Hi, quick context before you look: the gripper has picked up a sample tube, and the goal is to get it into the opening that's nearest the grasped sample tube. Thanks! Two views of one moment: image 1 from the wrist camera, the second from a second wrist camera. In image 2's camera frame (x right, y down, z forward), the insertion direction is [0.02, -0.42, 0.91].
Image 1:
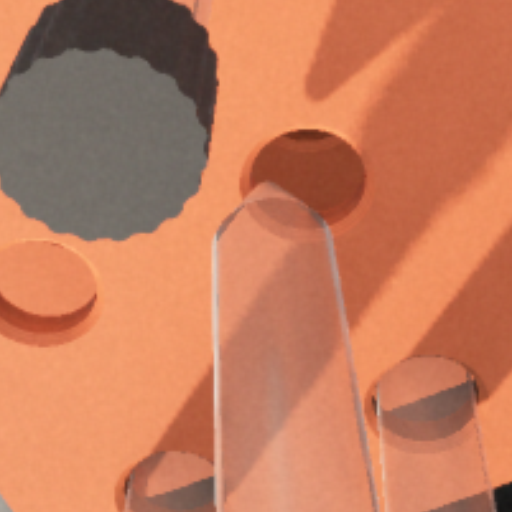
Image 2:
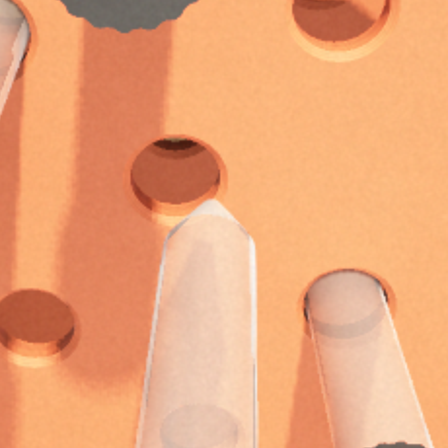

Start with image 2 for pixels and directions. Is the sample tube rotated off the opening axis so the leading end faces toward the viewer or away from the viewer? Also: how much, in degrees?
toward, 2°
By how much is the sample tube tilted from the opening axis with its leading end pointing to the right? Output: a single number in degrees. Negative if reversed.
4
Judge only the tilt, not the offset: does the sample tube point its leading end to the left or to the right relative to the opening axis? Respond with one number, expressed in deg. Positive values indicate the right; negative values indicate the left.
4
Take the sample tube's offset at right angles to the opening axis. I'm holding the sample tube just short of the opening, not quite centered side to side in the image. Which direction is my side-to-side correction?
Leftward.
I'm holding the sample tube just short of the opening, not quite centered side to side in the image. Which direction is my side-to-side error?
Rightward.
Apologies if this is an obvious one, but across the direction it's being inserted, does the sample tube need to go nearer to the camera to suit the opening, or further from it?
nearer
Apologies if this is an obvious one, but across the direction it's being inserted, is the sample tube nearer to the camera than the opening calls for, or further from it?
further
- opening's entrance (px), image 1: (308, 184)
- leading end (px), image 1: (267, 193)
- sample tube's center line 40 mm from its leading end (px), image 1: (288, 414)
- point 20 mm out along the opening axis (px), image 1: (308, 274)
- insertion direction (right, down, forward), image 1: [-0.02, -0.41, 0.91]
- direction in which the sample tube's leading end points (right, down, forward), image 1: [-0.09, -0.41, 0.91]
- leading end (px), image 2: (211, 208)
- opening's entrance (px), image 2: (175, 181)
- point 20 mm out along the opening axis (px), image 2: (175, 248)
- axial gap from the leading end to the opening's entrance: 7.4 mm
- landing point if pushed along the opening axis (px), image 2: (210, 185)
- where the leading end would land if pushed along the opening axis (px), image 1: (269, 163)
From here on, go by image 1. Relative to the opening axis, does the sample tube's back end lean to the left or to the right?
right
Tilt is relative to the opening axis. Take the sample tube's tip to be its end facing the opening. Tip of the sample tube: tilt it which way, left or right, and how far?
4° to the right
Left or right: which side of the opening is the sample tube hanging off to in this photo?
left
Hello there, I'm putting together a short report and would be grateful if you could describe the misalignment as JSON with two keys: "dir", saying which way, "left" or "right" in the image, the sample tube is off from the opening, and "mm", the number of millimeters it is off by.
{"dir": "left", "mm": 5.0}
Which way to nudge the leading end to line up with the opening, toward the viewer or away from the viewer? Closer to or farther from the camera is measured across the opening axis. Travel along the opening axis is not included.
away
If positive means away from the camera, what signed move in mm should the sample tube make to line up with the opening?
+3.0 mm
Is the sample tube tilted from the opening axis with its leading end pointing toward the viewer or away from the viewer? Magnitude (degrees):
0°
